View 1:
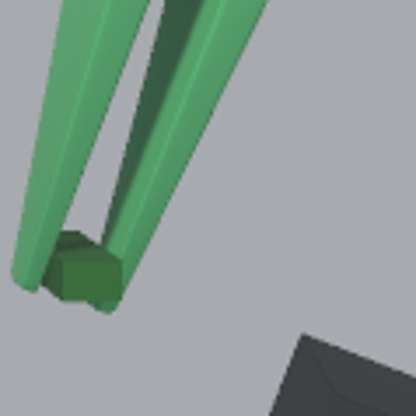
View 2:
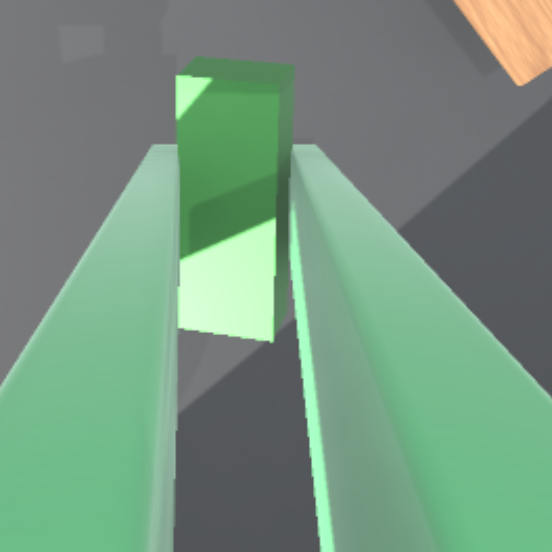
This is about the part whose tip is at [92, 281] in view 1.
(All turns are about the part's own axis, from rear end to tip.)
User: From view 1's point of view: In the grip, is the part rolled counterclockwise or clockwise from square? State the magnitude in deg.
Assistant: counterclockwise, 17°

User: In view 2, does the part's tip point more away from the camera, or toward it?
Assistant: away

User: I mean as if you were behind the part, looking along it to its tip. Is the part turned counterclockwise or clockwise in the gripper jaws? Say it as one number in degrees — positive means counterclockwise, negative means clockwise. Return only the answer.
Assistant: -17

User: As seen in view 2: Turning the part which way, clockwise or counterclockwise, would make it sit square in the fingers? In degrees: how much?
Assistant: counterclockwise, 17°
